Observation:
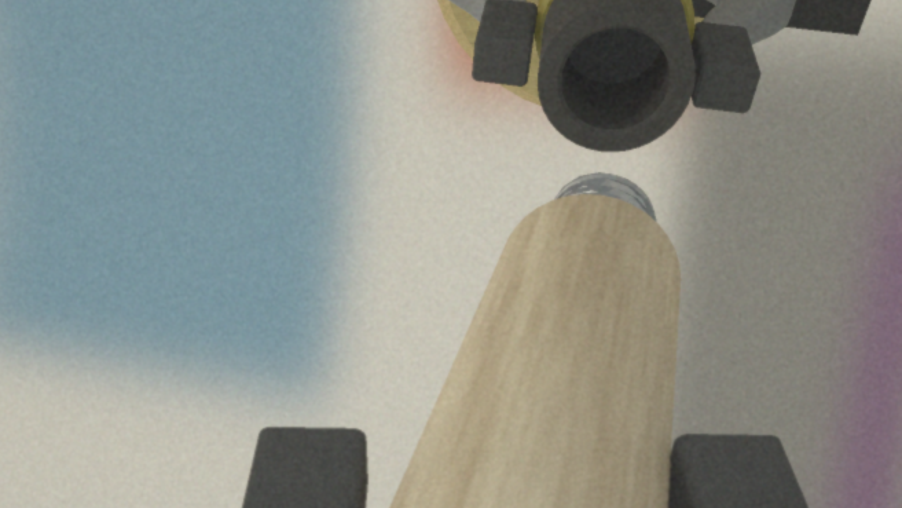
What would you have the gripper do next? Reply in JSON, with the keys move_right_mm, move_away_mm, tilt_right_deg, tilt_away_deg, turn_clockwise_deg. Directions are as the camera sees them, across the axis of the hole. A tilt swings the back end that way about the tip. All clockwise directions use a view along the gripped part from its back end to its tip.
{"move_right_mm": 2.3, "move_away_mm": -9.9, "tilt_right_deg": 5, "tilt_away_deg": 10, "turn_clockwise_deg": 0}

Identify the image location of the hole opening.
(615, 82)

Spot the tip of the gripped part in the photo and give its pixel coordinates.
(601, 222)

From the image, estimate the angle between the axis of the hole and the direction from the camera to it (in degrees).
24

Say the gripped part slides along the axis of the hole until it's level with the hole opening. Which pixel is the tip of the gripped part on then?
(601, 139)
